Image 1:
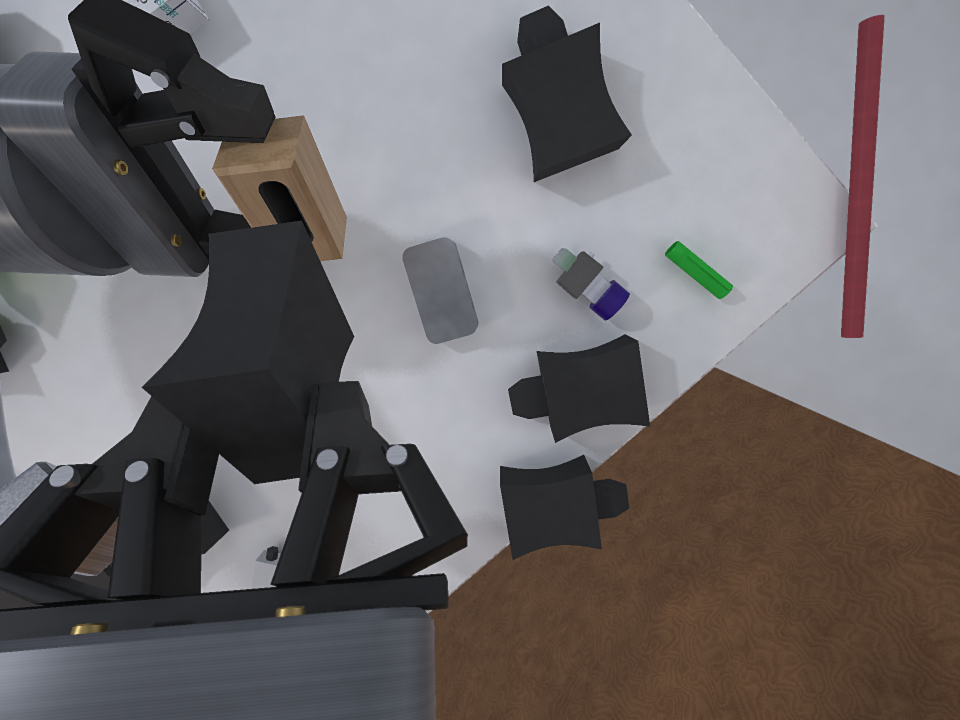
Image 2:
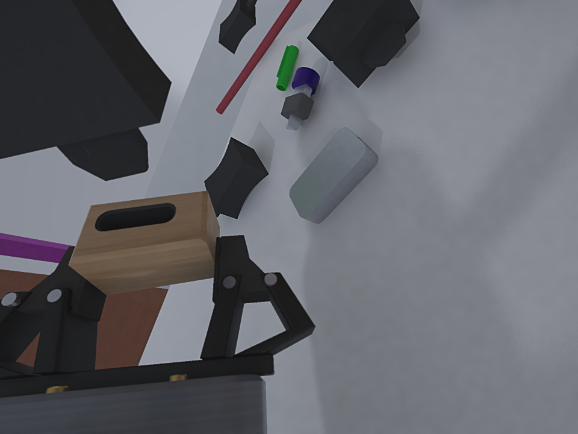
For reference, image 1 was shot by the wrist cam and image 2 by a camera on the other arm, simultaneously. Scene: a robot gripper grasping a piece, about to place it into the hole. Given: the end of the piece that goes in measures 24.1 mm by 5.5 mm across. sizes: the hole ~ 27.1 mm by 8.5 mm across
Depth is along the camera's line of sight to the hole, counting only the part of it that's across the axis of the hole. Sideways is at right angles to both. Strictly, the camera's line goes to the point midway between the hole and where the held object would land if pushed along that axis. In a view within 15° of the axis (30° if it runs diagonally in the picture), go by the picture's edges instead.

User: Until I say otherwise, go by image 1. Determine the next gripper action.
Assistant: Swing the piece's tail end 8° away from the camera, pivoting on its tip. Move the piece 6.1 mm left. Then guide it straight in.
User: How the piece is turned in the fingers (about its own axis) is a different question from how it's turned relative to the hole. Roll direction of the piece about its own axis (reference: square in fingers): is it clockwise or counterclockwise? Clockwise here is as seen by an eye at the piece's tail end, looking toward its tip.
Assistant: counterclockwise
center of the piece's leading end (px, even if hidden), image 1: [299, 252]
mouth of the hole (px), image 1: [287, 215]
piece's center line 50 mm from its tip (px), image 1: [275, 363]
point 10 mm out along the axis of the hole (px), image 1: [283, 234]
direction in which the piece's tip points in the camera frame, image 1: [-0.12, -0.77, 0.63]
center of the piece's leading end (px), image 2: [126, 173]
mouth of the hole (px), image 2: [136, 216]
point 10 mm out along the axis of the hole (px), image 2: [123, 198]
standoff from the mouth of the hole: 16.4 mm
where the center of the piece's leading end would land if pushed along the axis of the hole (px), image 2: [146, 205]
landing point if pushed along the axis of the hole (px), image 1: [305, 219]
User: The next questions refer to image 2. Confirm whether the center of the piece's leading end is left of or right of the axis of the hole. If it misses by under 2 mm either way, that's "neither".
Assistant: right
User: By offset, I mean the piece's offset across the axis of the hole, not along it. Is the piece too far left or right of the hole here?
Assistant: right
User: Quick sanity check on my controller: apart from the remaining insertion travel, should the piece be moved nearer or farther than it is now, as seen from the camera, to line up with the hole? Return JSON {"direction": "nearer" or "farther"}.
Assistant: {"direction": "nearer"}
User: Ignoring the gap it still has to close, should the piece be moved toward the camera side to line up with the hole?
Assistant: Yes
